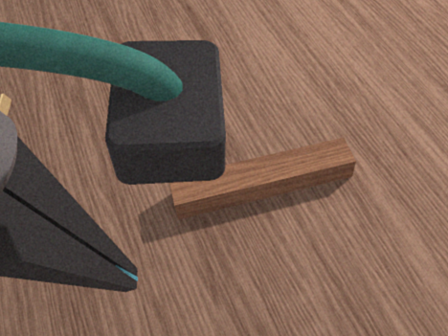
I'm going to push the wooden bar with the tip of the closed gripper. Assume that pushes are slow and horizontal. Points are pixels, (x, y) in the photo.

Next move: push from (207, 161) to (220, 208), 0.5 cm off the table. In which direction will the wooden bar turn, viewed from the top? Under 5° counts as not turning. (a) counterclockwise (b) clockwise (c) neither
a
